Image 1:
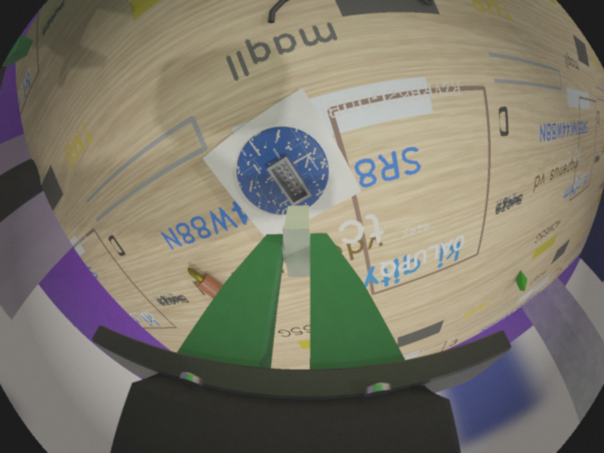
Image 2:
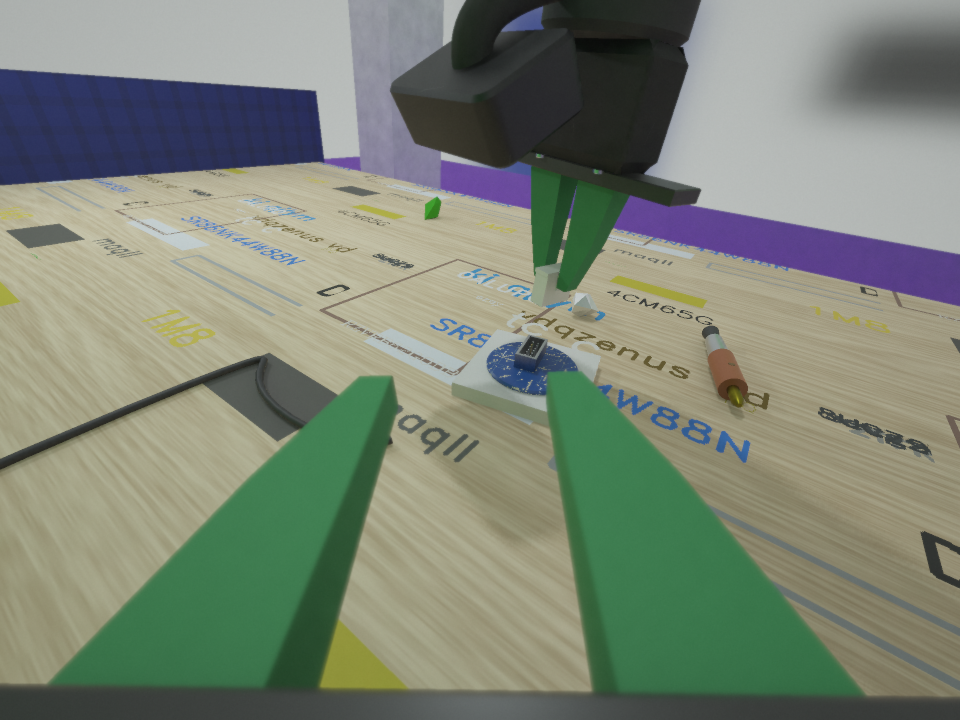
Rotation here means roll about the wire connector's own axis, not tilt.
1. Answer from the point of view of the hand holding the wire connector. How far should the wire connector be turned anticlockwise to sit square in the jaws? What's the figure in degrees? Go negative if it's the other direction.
0
